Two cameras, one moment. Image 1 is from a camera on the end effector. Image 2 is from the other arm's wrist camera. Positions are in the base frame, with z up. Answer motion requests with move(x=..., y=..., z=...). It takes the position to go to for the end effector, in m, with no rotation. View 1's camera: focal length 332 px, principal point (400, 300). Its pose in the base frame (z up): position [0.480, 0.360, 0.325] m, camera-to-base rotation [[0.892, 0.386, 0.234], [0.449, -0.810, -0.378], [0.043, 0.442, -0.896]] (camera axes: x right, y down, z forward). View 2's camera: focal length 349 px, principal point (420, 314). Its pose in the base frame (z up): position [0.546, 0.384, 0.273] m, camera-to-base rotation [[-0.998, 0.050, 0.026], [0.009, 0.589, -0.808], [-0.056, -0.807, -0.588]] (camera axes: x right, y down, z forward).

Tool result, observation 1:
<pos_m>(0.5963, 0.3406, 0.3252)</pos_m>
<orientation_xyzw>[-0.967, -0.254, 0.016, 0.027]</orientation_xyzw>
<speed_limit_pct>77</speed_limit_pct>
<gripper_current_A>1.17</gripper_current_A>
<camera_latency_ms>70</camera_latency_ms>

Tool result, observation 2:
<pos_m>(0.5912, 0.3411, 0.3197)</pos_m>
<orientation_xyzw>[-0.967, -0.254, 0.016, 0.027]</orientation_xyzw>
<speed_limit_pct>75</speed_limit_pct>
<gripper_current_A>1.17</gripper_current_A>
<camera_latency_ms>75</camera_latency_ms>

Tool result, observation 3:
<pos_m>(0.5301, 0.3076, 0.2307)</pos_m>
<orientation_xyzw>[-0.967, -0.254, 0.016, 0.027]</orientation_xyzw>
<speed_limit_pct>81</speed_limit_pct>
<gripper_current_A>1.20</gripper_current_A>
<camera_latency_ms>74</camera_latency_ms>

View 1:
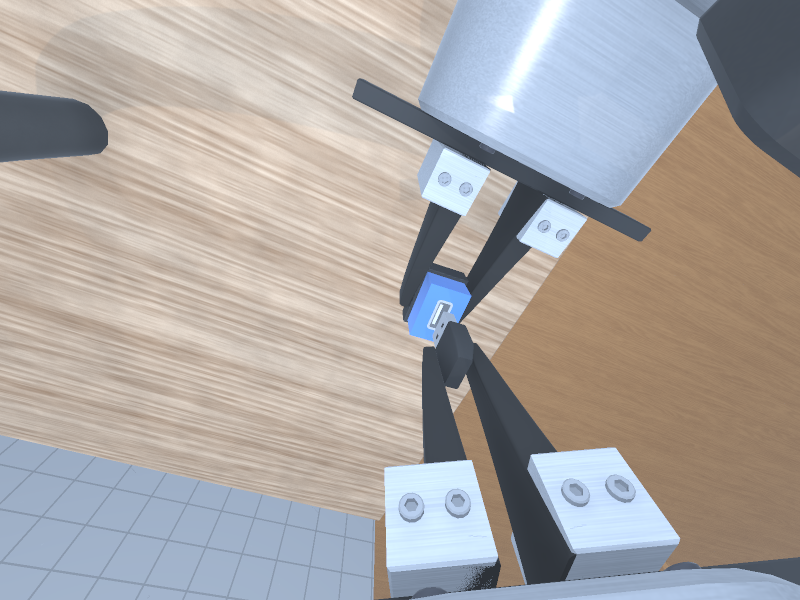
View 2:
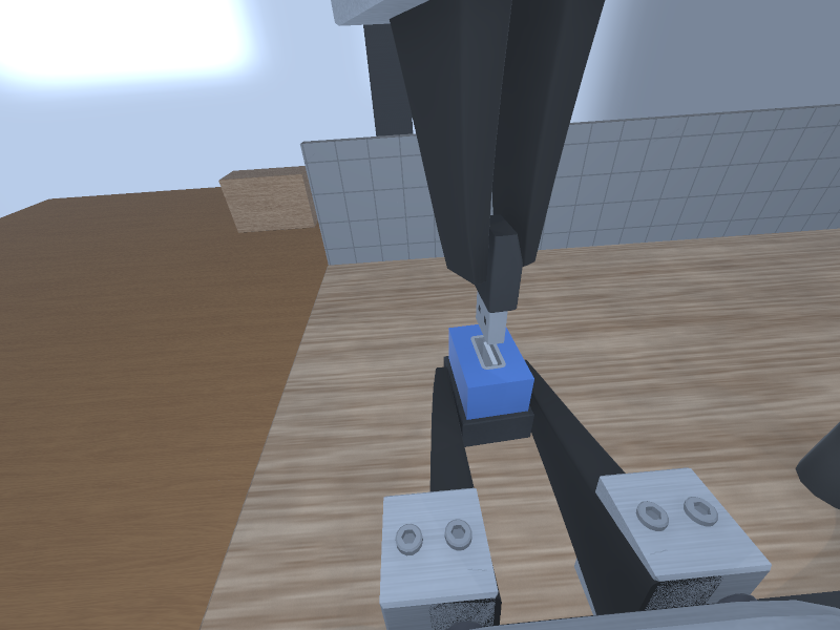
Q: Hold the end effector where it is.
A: move(x=0.5301, y=0.3076, z=0.2307)

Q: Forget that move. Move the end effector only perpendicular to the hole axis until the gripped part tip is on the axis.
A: move(x=0.5301, y=0.3075, z=0.2307)

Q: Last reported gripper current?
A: 1.20 A

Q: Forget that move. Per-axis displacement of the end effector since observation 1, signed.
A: (-0.0662, -0.0330, -0.0945)
